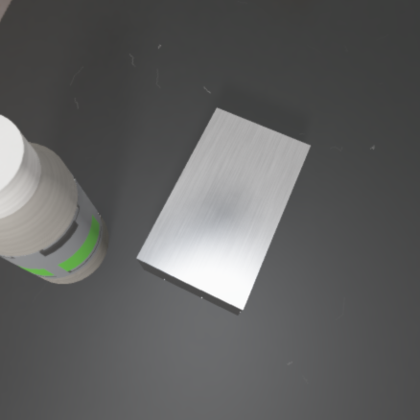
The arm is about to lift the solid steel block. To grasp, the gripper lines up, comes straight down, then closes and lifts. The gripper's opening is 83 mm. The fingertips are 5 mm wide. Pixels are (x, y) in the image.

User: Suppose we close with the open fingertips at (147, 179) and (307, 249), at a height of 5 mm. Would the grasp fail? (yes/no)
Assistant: no
